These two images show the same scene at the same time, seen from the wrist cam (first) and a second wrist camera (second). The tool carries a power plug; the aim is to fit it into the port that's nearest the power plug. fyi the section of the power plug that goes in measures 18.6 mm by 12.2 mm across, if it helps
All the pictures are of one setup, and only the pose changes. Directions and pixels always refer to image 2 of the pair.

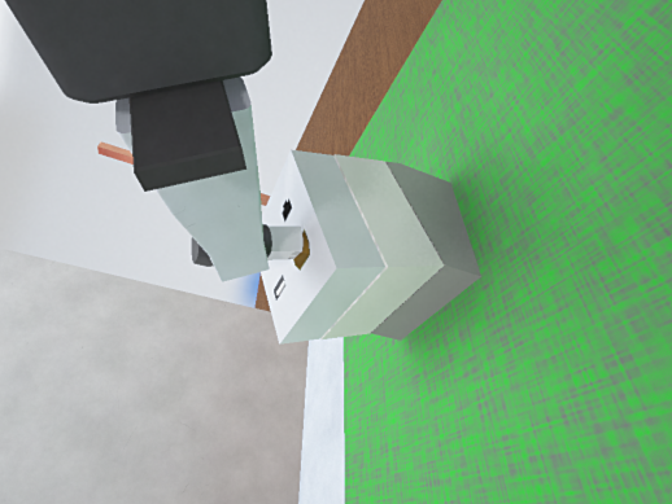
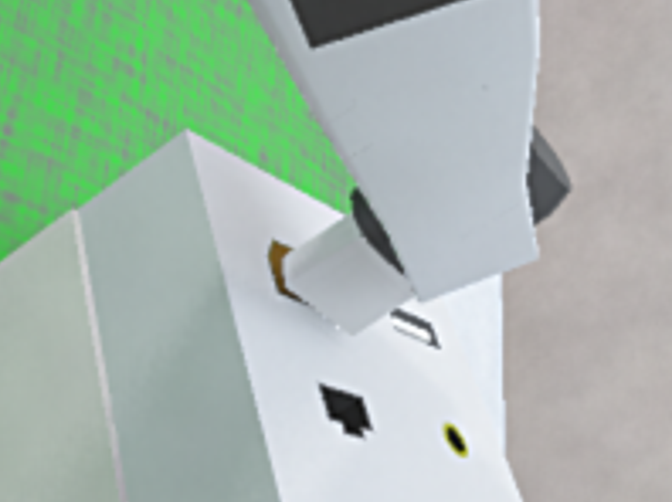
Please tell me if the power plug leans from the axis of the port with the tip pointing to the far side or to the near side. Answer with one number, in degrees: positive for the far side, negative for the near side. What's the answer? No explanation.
-2
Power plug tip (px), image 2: x=317, y=290
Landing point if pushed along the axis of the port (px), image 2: x=308, y=296

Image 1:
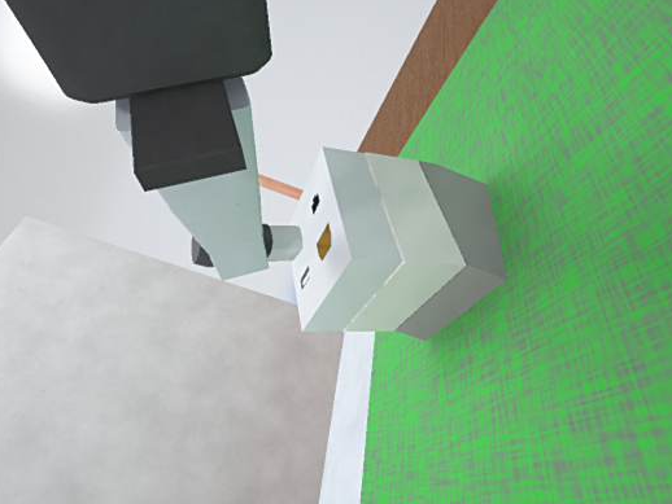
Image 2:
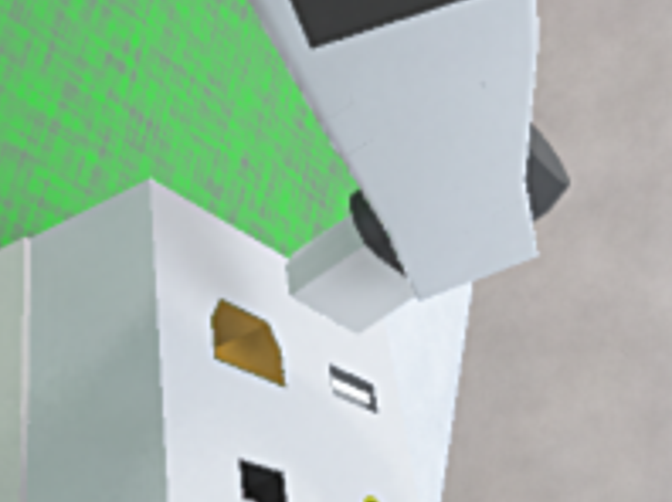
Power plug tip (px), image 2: x=319, y=292
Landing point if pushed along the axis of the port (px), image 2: x=244, y=328

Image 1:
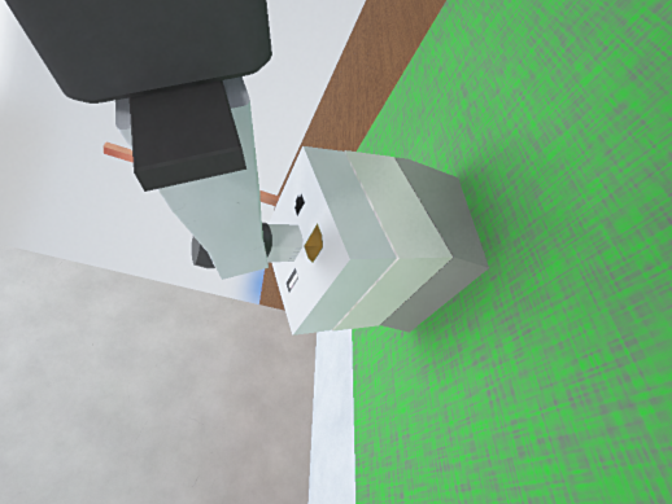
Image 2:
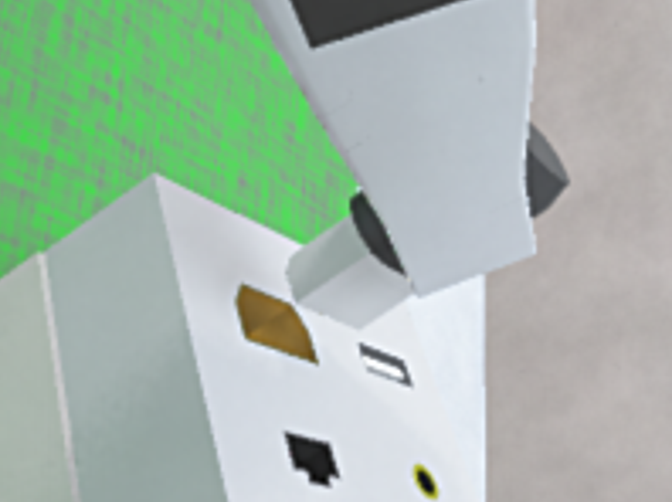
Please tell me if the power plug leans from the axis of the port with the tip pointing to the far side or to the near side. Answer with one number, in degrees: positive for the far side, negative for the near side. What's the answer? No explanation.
0
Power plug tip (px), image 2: x=319, y=292
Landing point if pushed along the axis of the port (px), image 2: x=275, y=322
